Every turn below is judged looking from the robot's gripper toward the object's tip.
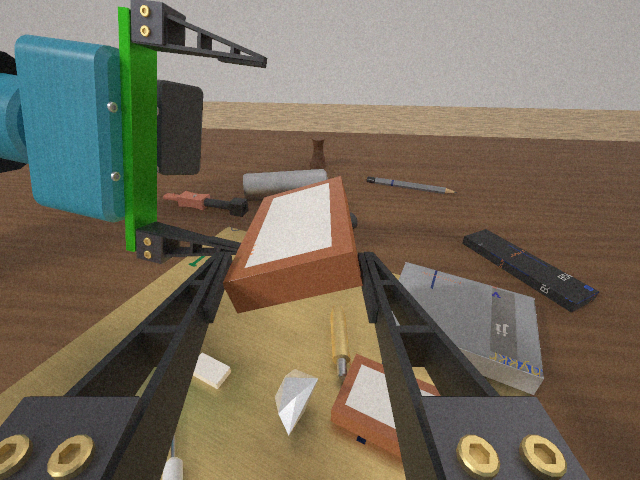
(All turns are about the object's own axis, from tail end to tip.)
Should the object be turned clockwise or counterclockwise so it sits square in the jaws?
clockwise
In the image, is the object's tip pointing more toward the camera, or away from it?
away
